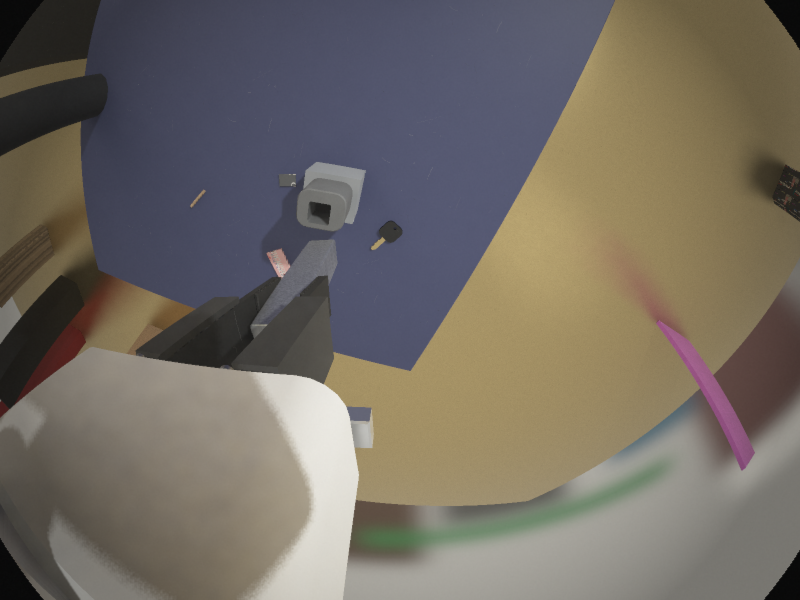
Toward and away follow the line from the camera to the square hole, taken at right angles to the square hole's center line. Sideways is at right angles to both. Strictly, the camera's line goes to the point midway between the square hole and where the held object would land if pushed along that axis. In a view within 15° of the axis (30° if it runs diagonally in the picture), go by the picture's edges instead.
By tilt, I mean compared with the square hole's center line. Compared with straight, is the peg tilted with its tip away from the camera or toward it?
It's tilted with its tip away from the camera.
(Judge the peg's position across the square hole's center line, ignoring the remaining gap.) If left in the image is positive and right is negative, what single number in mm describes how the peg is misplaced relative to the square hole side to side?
-19.5 mm
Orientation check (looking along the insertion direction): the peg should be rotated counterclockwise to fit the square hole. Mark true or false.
False
